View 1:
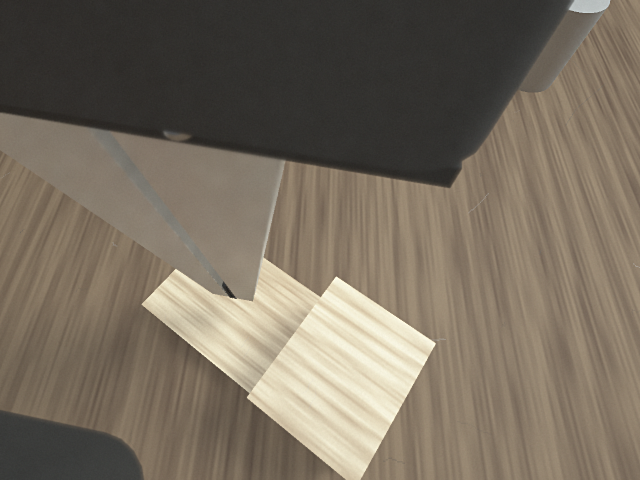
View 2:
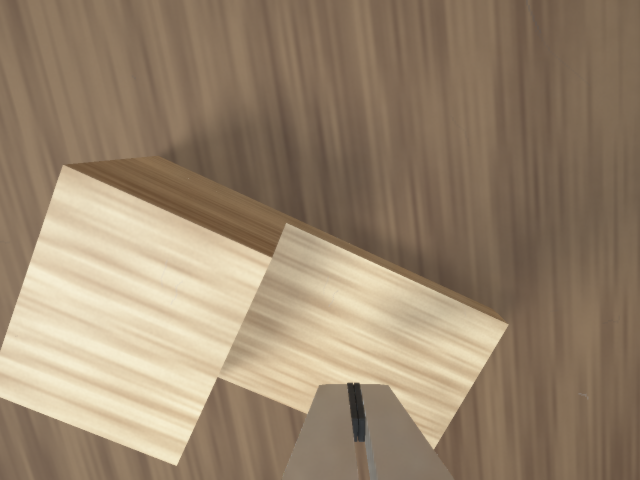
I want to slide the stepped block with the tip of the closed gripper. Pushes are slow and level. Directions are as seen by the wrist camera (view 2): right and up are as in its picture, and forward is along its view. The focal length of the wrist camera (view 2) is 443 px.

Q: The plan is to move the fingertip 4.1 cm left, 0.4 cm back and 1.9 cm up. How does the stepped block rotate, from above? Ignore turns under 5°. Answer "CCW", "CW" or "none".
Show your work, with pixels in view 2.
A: The push goes from [353, 392] to [200, 327].
In view 2, it goes mostly left.
The center of mass is at [229, 305]. Projected to the push's height, it's at [216, 330].
The push's line passes through the center of mass.
Pushing left, through the center of mass, slides it with almost no turn.
Answer: none

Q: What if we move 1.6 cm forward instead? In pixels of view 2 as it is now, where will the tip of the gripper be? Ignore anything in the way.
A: [349, 374]

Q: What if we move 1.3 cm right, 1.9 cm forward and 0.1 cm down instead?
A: [388, 375]
